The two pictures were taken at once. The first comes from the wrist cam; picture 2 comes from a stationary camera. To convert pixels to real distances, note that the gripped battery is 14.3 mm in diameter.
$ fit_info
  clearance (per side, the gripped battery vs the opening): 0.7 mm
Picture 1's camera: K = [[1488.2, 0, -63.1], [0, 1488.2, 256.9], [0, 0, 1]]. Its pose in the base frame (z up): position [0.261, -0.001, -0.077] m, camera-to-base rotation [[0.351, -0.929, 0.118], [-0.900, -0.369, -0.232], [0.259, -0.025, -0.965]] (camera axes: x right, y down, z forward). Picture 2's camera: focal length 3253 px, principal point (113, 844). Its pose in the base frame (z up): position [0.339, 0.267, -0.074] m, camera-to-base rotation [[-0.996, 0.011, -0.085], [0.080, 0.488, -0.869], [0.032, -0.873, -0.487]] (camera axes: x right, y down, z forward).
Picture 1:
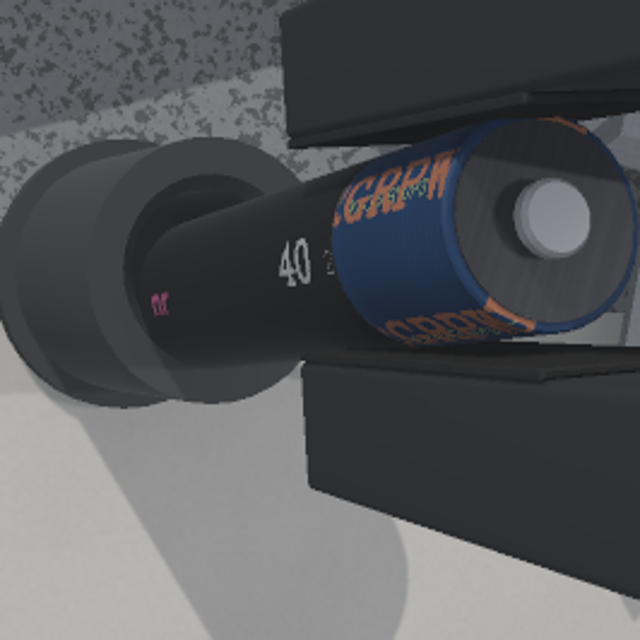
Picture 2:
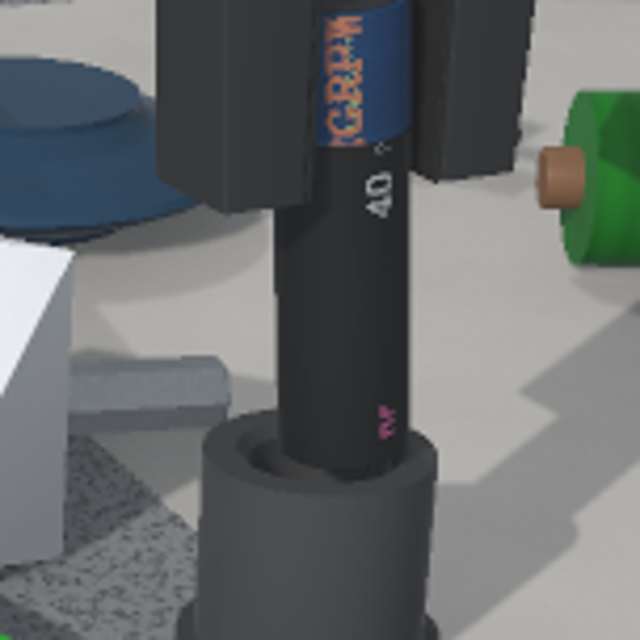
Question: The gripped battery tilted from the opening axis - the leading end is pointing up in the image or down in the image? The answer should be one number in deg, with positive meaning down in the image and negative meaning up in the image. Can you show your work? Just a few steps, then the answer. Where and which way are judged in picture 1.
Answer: Leading end at (207, 294)
50 mm back along its center line: (545, 219)
If it were straight, that would be at (554, 293)
The difference has a component of 74.2 px up in the image
At about 16.0 px/mm, that's 74.2 / 16.0 = 4.6 mm
Its rear end leans asin(4.6 / 50) = 5° that way, so its leading end points down in the image
So: 5
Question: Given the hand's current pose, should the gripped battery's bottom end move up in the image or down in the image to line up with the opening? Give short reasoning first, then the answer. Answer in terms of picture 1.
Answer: Leading end at (207, 294), opening at (213, 270)
Gap along the axis ≈ 0.7 mm
Pushed straight in, it lands at (203, 294)
Its miss has a component of 24.3 px down in the image
Scale that way ≈ 10.48 px/mm
Offset = 24.3 / 10.48 = 2.3 mm
So: Up
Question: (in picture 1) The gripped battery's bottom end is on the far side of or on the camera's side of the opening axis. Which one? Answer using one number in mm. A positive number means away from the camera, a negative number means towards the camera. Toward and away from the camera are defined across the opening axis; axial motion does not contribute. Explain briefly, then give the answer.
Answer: Picture 1: leading end at (207, 294), opening at (213, 270)
Picture 2: leading end at (344, 444), opening at (320, 450)
Let g be the gap along the axis, d the offset away from picture 1's camera, and s the offset downward in picture 1
s ≈ 2.3 mm
In picture 1 it looks -0.7 mm out along the axis: 0.43 g + 0.9 d - 0.02 s = -0.7
In picture 2 it looks 0.8 mm out along the axis: 0.93 g + 0.32 d + 0.2 s = 0.8
Solving: g = 0.7 mm, d = -1.1 mm
So: -1.1
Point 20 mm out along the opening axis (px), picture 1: (319, 266)
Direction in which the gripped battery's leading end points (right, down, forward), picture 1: [-0.25, 0.12, 0.96]
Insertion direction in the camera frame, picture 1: [-0.26, 0.02, 0.97]
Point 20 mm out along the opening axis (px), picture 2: (332, 274)
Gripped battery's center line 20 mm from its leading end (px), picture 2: (342, 271)
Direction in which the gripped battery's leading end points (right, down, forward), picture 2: [0.05, 0.85, 0.53]
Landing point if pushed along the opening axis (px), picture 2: (343, 450)
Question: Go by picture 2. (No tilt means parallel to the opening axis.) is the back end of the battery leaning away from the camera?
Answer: no
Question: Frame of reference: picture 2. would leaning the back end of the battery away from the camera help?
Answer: yes
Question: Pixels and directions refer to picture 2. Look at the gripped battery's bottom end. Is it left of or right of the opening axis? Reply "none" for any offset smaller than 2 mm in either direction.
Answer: Right
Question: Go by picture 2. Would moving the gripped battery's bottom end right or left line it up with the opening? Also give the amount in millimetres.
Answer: 2.5 mm left
